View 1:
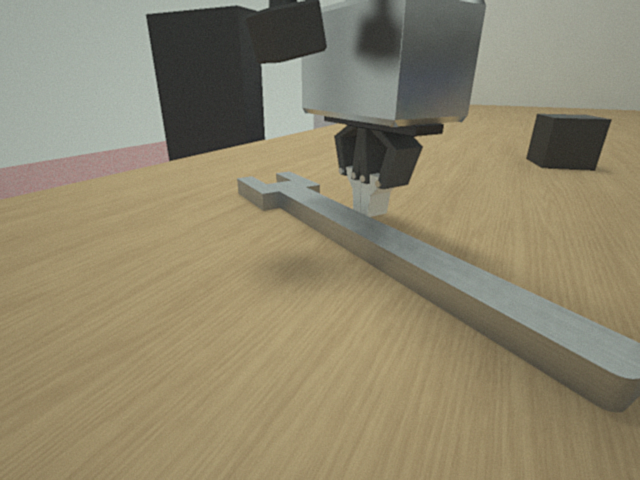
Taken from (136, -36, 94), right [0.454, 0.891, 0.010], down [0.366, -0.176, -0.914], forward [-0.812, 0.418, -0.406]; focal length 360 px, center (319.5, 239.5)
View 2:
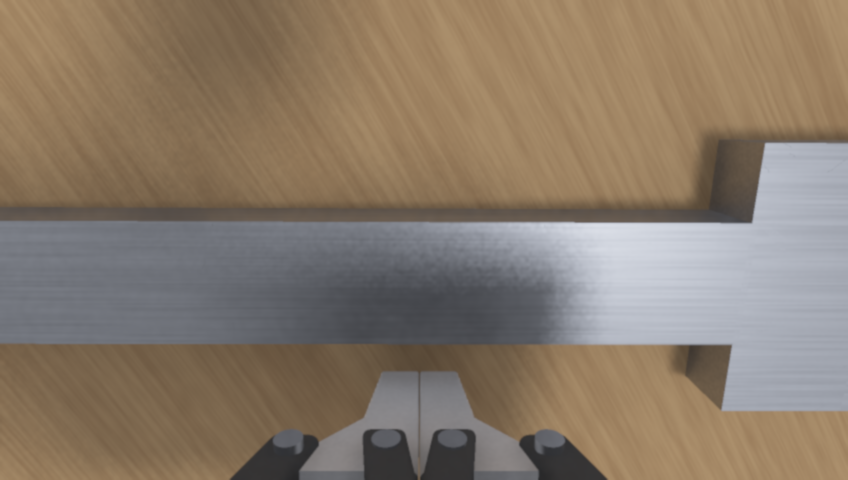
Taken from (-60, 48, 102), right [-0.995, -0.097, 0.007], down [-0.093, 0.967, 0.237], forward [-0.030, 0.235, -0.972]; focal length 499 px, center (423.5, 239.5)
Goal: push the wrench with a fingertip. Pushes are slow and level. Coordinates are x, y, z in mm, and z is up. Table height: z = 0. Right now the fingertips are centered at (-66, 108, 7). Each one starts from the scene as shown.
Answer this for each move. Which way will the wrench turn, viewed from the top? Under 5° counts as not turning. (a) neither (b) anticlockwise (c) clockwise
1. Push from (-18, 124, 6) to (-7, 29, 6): c
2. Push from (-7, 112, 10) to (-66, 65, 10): a
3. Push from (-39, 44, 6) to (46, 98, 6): b
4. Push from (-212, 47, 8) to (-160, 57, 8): a
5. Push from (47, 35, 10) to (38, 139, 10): b
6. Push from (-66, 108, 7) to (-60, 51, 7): b
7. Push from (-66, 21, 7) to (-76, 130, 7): c
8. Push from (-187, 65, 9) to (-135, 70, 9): a
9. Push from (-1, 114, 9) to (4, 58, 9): c
